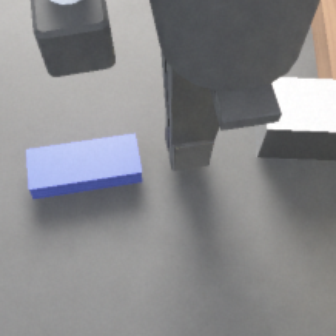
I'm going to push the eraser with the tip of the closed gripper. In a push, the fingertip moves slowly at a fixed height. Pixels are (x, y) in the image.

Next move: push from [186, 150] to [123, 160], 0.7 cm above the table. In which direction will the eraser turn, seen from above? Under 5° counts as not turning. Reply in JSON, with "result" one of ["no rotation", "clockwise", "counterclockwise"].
{"result": "no rotation"}

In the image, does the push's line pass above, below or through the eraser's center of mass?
Through it

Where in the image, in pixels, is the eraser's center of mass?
[84, 166]

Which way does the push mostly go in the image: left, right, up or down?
left
